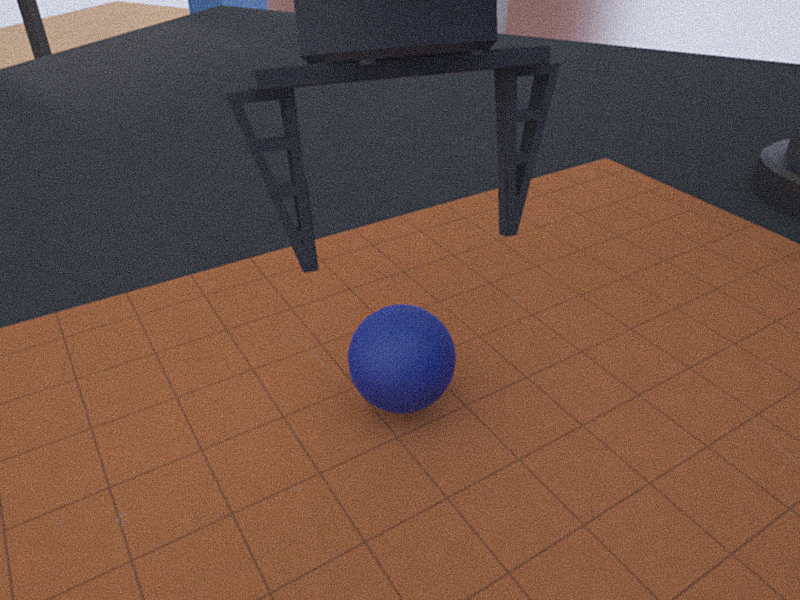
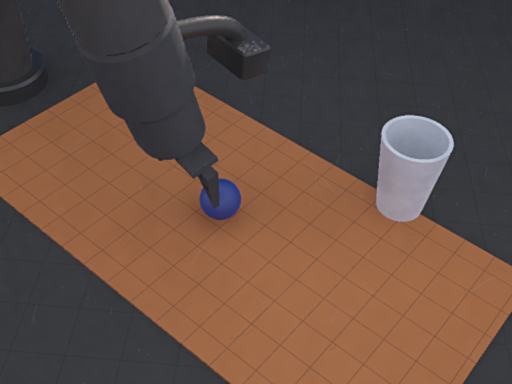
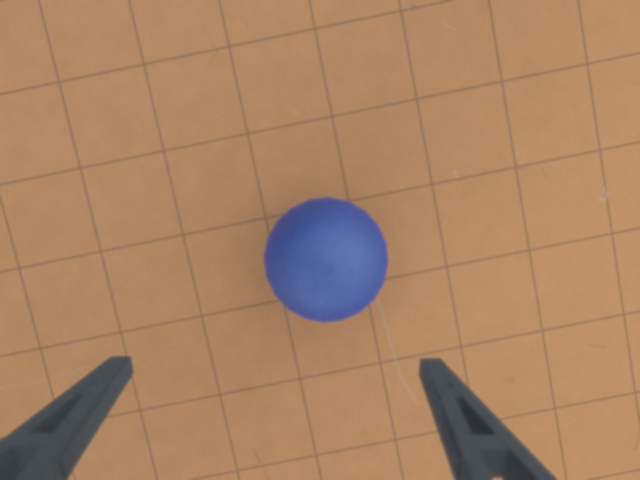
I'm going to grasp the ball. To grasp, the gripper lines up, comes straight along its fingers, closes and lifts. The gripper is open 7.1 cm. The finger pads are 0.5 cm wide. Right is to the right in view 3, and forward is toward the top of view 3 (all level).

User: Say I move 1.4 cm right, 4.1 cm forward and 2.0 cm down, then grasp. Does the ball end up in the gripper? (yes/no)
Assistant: no

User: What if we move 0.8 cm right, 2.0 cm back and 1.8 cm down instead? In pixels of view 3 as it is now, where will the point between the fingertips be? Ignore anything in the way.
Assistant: (308, 409)

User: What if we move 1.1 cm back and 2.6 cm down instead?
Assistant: (284, 369)
